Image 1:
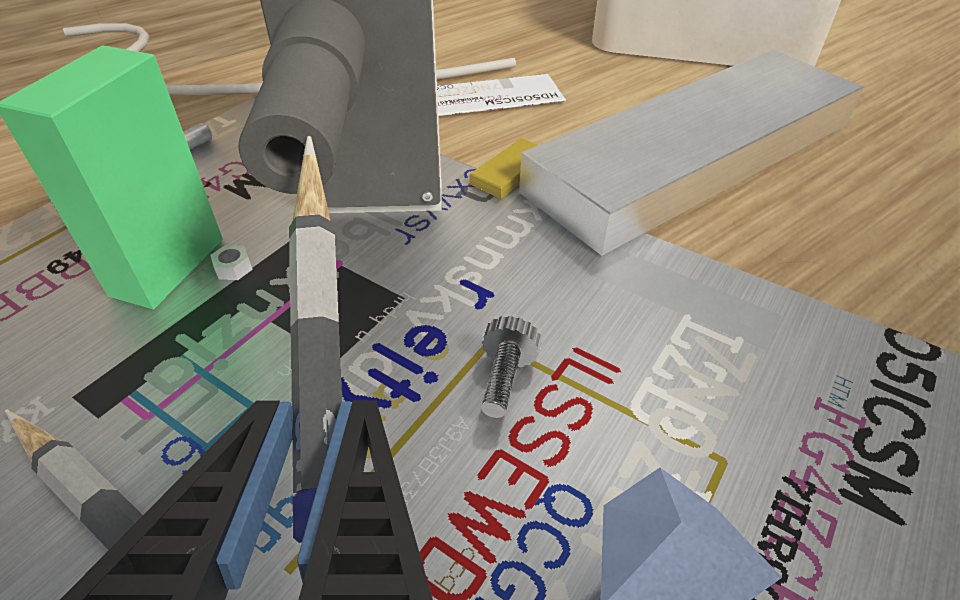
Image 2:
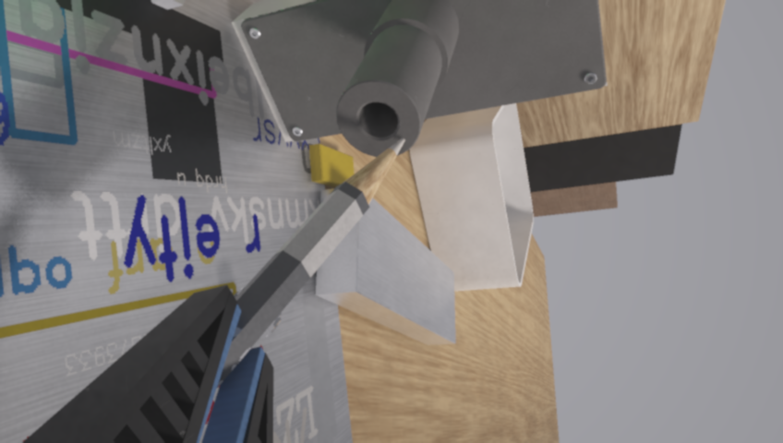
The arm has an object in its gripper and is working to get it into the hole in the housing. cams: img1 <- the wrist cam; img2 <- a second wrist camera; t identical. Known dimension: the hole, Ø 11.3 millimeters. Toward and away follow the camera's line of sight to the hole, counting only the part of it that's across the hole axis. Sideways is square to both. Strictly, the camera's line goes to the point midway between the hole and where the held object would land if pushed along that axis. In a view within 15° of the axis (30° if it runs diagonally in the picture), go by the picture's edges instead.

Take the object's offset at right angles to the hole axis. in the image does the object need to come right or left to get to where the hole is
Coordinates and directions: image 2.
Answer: left
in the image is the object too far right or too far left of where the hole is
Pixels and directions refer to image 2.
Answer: too far right
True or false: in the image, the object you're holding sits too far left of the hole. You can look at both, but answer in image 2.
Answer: False
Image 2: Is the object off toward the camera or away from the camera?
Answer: away from the camera
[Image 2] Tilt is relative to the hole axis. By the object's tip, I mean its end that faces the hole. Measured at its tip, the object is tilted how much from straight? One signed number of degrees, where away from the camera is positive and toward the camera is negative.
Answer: -18.3°
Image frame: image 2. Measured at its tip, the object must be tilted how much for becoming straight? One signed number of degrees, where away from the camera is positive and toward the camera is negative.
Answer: +18.3°
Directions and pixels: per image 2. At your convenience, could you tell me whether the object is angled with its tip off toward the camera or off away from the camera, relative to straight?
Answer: Toward
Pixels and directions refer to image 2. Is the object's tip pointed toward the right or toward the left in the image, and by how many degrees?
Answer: Toward the right, 15.6°
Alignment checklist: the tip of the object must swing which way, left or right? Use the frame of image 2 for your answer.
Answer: left
